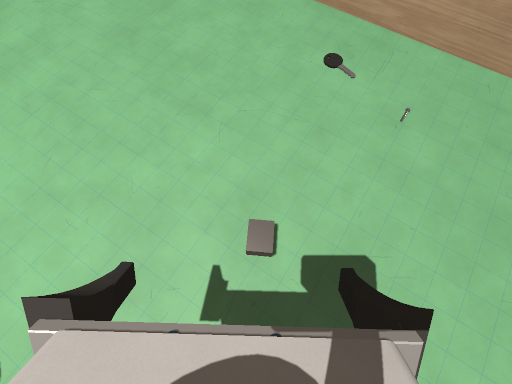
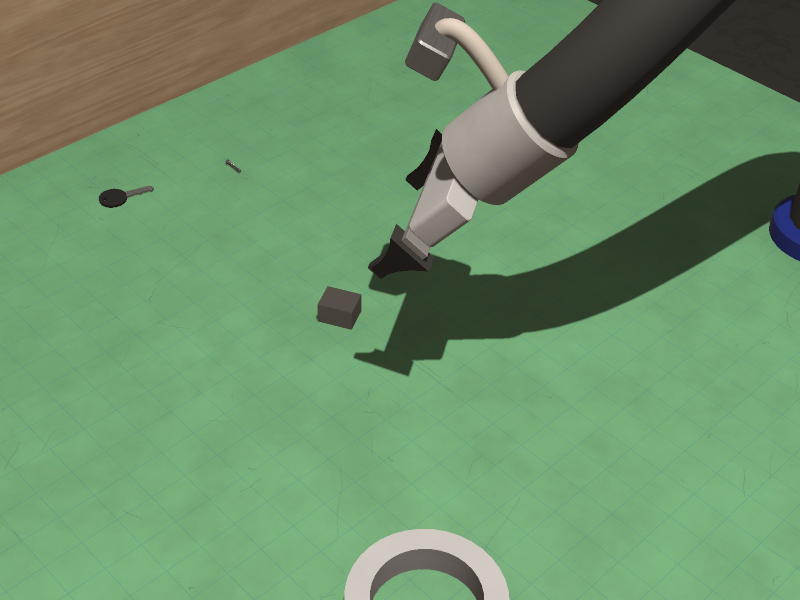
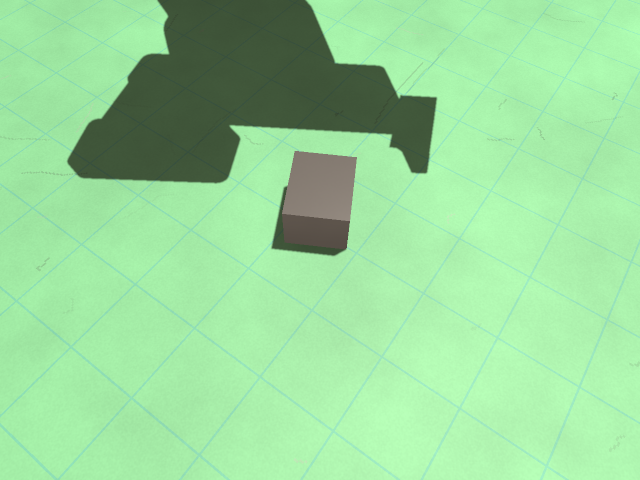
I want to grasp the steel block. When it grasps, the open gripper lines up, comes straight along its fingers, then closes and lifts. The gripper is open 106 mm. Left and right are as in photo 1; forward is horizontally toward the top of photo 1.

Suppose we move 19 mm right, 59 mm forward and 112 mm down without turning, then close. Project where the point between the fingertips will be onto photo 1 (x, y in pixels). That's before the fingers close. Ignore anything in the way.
[265, 227]

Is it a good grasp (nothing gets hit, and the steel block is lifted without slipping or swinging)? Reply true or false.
true
